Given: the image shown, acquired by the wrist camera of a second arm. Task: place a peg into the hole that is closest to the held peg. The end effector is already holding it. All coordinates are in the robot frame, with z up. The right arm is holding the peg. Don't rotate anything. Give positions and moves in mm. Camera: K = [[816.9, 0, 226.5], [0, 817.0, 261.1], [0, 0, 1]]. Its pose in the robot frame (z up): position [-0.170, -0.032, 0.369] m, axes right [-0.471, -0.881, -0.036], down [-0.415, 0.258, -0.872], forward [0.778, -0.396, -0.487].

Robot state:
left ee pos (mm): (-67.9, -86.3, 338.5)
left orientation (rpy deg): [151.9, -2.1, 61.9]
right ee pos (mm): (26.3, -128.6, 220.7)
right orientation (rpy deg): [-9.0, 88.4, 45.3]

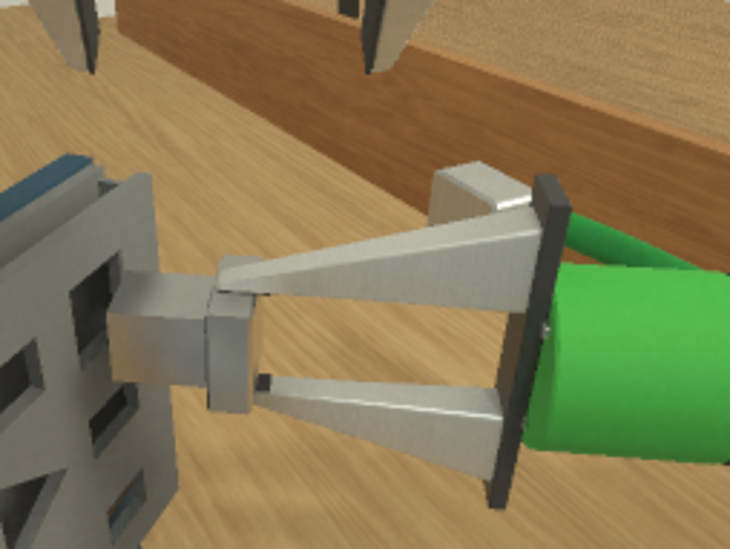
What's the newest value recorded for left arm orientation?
[151.9, -2.1, 61.9]
